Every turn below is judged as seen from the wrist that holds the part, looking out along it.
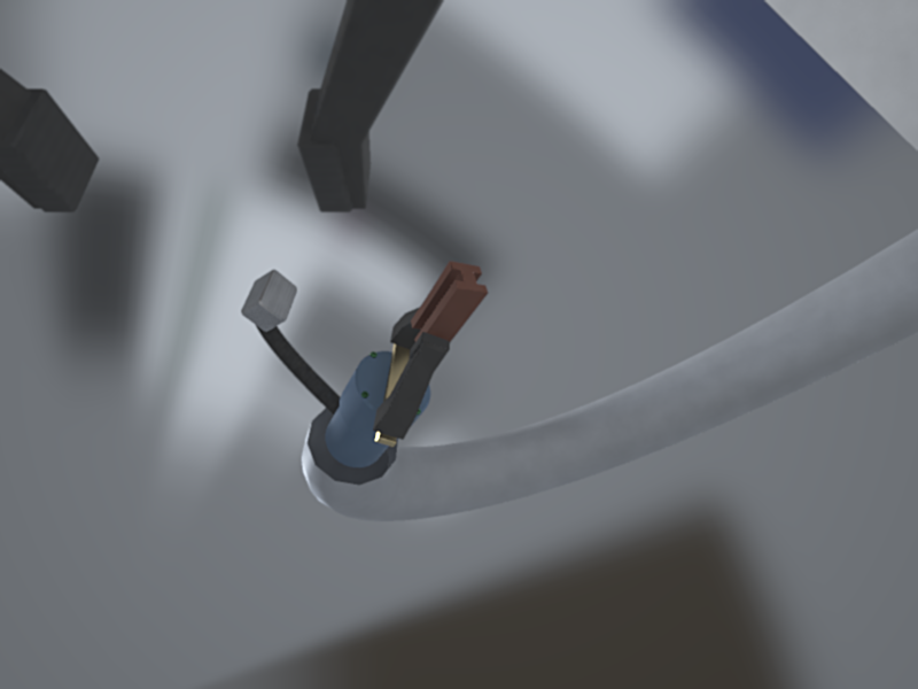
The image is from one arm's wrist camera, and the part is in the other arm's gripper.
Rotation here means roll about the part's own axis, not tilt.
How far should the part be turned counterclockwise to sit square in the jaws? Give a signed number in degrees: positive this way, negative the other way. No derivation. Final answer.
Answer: 18
